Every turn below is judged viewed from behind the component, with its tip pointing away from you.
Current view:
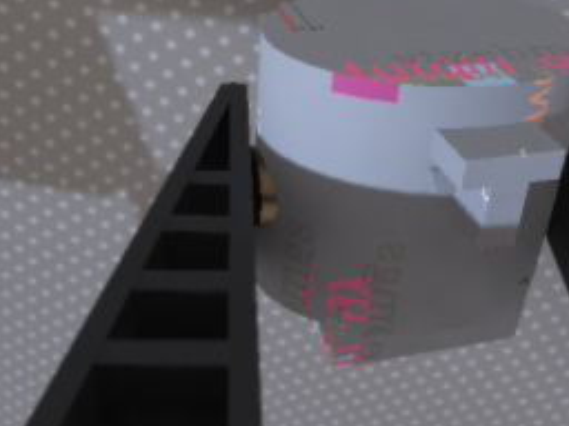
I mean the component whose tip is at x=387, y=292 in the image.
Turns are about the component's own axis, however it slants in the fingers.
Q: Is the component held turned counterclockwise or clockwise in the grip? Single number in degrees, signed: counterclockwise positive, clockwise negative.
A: 13

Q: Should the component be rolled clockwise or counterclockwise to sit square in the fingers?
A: Clockwise
